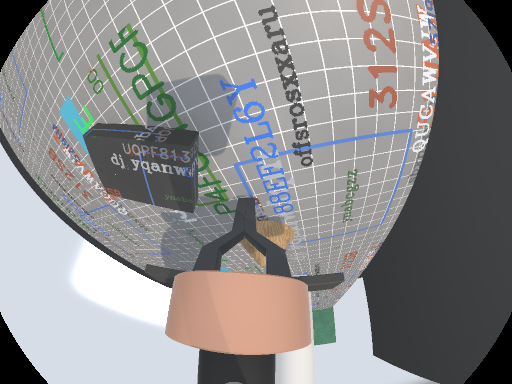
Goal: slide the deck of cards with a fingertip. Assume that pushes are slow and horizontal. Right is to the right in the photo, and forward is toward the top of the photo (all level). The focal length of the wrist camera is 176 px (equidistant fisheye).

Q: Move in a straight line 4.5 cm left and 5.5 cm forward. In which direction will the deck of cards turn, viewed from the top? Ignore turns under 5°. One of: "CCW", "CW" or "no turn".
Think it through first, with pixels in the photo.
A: The push goes from (246, 202) to (172, 143).
In the photo, it goes mostly left.
The center of mass is at (140, 168). Projected to the push's height, it's at (143, 164).
The push's line passes above the center of mass.
Pushing left, above the center of mass, turns it counterclockwise.
Answer: CCW
